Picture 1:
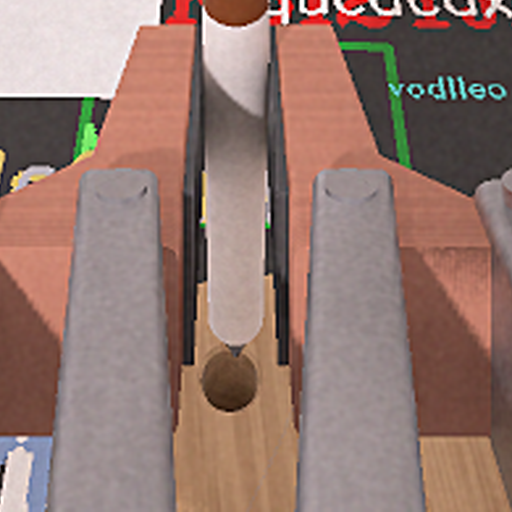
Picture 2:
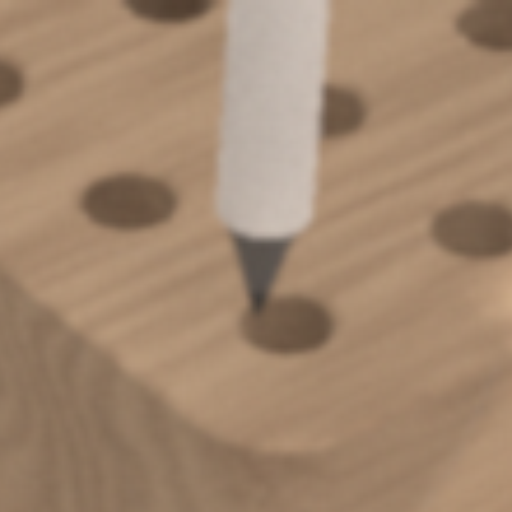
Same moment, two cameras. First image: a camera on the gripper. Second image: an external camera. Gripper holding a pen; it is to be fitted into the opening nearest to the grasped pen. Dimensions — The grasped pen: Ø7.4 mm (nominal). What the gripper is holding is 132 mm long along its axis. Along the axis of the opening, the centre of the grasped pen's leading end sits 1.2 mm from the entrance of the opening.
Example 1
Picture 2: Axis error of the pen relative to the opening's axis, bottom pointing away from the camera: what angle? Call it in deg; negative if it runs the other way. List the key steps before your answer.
If it were straight, the pen would be seen about 52° from end-on
It's seen about 54° from end-on
Its upper end leans 54 - 52 = 2° away from the camera, so its bottom points towards the camera
So: -2
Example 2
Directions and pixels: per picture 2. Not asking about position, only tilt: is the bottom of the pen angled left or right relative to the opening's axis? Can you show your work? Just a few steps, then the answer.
Bottom at (256, 310)
20 mm back along its center line: (272, 97)
If it were straight, that would be at (257, 102)
The difference has a component of 14.8 px right
At about 13.07 px/mm, that's 14.8 / 13.07 = 1.1 mm
Its upper end leans asin(1.1 / 20) = 3° that way, so its bottom points left
So: Left
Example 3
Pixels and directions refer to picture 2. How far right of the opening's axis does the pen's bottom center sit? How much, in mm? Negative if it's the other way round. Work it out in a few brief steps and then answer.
Bottom at (256, 310), opening at (286, 319)
Gap along the axis ≈ 1.2 mm
Pushed straight in, it lands at (256, 322)
Its miss has a component of 29.8 px left
Scale that way ≈ 12.58 px/mm
Offset = 29.8 / 12.58 = 2.4 mm
So: -2.4
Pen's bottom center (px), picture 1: (235, 354)
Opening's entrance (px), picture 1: (229, 377)
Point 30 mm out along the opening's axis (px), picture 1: (229, 231)
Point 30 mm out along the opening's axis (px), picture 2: (289, 2)
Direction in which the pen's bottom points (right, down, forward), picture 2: [-0.12, 0.69, 0.71]
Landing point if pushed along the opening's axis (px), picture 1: (235, 359)
